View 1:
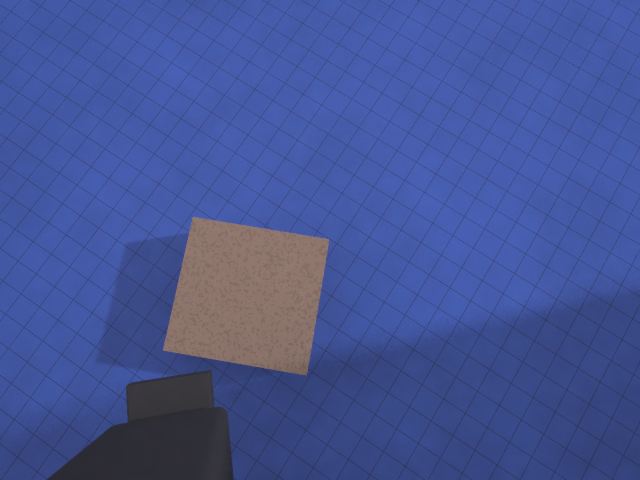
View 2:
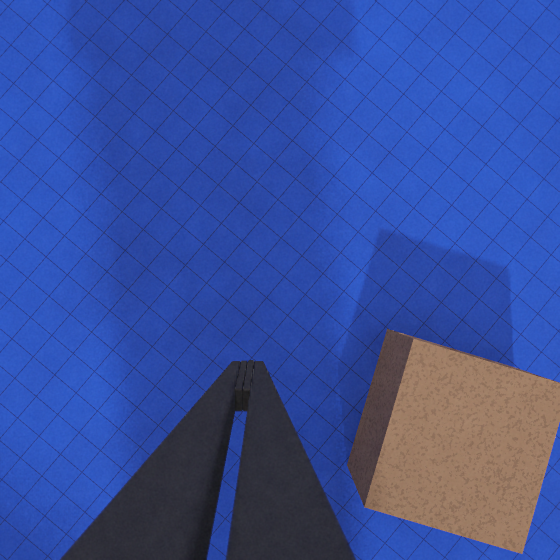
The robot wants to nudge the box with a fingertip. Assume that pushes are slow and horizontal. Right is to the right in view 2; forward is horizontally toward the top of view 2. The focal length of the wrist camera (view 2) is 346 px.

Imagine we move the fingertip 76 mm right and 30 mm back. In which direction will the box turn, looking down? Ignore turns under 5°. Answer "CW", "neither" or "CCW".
CCW
